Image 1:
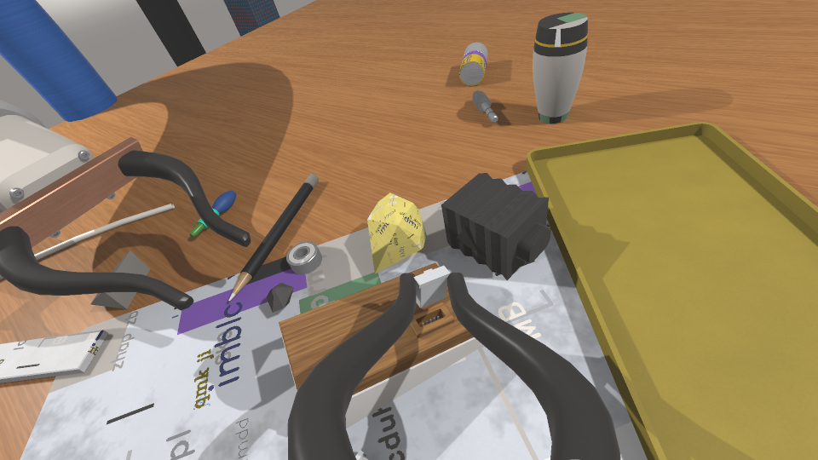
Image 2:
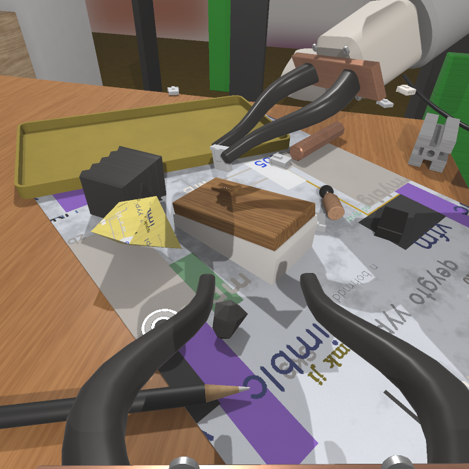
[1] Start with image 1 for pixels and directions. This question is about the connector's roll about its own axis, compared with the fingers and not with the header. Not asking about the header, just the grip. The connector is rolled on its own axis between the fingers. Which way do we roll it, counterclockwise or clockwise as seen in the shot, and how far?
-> Clockwise, 27°
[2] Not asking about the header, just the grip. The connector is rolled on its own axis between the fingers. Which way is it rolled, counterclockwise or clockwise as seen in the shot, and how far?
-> Counterclockwise, 27°
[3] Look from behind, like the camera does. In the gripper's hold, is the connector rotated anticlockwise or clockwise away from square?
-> It's rotated anticlockwise by 27 degrees.
